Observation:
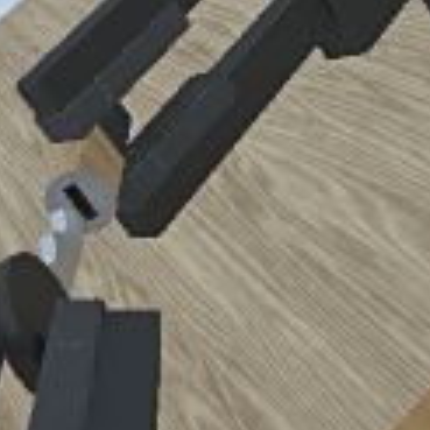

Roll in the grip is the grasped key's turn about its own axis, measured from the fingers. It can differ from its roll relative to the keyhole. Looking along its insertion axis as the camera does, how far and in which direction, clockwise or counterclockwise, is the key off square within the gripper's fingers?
It's 28° counterclockwise off square in the fingers.

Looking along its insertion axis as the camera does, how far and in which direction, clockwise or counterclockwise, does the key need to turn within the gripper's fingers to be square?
It needs to turn 28° clockwise in the fingers.

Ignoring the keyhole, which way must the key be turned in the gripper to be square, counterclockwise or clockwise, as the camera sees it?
It must be turned clockwise in the gripper.

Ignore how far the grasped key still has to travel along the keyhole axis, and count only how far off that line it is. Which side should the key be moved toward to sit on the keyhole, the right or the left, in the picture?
right

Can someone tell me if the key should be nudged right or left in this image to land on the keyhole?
It should be nudged right.

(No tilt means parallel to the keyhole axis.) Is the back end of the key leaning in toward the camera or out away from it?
toward

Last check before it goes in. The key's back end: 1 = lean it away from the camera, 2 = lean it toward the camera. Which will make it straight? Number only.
1

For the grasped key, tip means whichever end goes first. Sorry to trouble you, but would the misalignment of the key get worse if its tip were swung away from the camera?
Yes

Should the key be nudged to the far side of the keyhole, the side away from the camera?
Yes

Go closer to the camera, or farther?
Farther.

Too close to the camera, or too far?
Too close.
